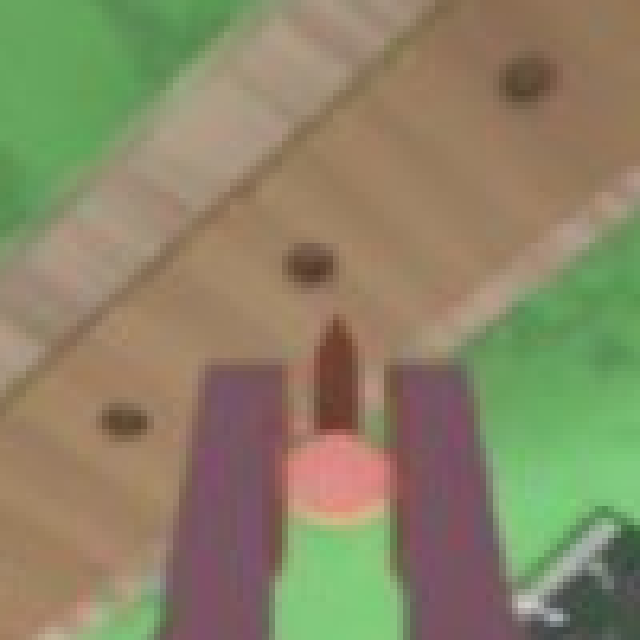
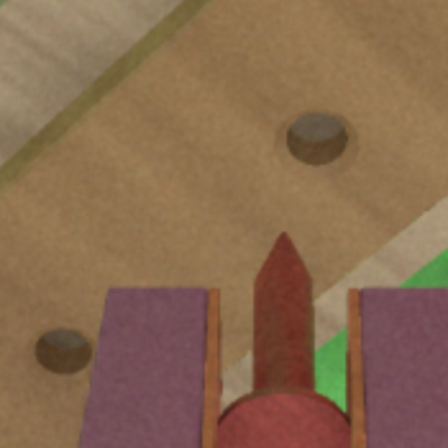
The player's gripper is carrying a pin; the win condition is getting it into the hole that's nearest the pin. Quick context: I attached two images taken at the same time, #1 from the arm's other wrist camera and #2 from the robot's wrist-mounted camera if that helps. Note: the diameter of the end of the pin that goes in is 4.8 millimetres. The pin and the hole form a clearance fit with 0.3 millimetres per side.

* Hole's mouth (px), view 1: [312, 267]
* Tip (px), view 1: [337, 316]
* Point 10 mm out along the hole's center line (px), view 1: [311, 315]
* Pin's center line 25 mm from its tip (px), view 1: [337, 459]
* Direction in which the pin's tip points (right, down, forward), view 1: [0.00, -0.63, 0.78]
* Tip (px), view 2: [283, 235]
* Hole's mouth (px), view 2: [316, 145]
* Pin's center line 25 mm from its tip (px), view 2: [283, 425]
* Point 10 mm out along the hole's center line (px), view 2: [318, 210]
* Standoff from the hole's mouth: 12 mm
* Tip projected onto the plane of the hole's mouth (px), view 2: [283, 157]
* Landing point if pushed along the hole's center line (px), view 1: [337, 258]
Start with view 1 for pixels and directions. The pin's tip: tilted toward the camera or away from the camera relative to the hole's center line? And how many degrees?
0°
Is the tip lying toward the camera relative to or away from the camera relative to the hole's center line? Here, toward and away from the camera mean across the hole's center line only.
Toward
